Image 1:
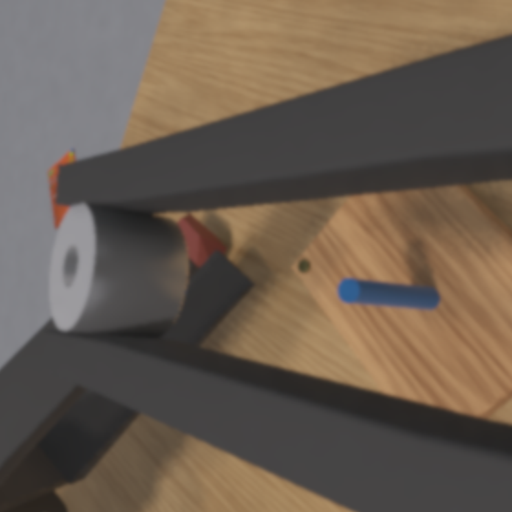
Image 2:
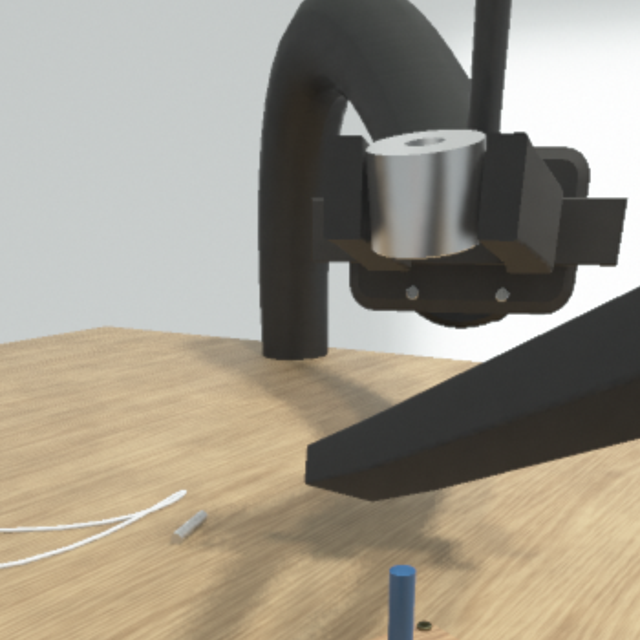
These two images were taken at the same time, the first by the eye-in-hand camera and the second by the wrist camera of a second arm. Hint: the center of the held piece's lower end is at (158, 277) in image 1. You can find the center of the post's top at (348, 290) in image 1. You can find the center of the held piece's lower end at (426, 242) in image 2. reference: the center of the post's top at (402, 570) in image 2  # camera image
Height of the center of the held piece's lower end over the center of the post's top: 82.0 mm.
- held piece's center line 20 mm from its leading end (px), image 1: (73, 266)
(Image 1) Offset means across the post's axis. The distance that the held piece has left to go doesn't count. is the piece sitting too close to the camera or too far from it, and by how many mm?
too close to the camera, 13.6 mm
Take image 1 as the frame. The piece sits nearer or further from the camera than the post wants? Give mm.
Nearer, 13.6 mm.
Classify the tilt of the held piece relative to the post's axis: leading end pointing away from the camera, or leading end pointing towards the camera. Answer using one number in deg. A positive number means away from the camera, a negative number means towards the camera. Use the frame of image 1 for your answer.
-12.4
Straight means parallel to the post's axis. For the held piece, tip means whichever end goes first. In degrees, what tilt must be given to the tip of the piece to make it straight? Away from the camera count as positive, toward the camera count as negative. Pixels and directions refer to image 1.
+12.4°
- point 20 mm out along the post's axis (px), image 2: (404, 503)
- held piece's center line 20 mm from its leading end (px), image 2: (424, 145)
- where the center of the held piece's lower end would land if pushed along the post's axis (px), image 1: (388, 299)
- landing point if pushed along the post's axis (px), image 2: (414, 552)
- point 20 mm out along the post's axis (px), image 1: (302, 285)
